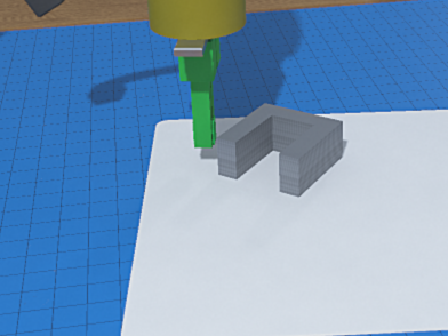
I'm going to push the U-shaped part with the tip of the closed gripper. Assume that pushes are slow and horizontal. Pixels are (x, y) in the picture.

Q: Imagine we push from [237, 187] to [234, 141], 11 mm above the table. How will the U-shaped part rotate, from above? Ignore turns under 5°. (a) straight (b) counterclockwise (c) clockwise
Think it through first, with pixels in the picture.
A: In the picture, it goes mostly up.
The center of mass is at [284, 144]. Projected to the push's height, it's at [284, 150].
The push's line passes left of the center of mass.
Pushing up, left of the center of mass, turns it clockwise.
Answer: c
